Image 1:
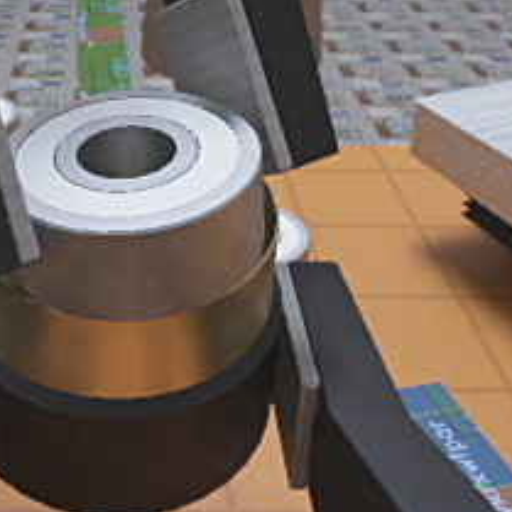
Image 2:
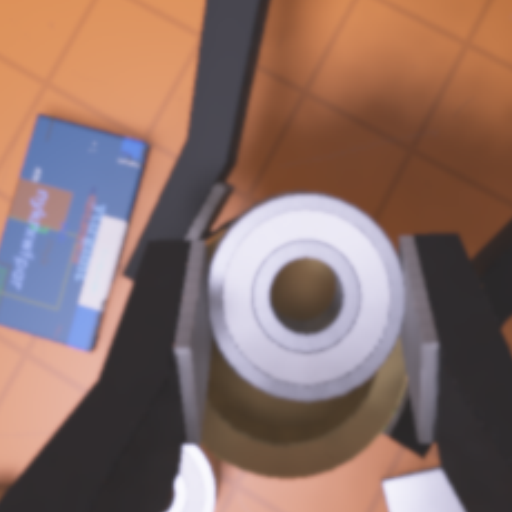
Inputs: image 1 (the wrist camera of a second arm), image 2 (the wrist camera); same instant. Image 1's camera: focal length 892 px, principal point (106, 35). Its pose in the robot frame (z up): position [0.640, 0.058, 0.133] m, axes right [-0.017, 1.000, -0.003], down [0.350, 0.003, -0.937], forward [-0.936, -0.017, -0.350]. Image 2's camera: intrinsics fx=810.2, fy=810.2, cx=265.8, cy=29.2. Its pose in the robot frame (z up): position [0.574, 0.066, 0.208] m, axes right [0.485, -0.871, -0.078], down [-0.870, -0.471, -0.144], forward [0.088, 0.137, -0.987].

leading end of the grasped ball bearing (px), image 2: (301, 284)
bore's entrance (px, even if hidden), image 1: (116, 200)
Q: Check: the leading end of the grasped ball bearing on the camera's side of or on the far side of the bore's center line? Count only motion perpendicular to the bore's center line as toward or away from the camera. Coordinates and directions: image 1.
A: camera's side
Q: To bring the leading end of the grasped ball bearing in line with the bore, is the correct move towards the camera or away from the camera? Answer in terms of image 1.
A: away
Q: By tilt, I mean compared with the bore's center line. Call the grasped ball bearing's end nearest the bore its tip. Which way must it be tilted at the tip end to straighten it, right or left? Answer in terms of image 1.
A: left
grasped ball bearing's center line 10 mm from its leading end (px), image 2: (306, 295)
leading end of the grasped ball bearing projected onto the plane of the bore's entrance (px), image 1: (133, 249)
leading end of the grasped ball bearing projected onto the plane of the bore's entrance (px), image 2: (301, 283)
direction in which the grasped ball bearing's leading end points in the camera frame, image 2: [-0.03, 0.15, 0.99]
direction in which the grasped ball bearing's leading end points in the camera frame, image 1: [0.09, 0.91, 0.40]
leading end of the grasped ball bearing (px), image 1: (134, 232)
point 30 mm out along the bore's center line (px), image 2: (279, 378)
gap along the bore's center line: 2 mm
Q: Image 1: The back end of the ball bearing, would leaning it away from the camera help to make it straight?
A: No
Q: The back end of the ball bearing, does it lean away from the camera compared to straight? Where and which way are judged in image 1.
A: Yes
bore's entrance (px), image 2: (284, 342)
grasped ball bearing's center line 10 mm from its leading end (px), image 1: (126, 155)
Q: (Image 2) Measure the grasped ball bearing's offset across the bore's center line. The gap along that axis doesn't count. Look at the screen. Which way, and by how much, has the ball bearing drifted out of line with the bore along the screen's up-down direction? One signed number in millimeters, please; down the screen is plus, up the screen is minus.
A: -9 mm
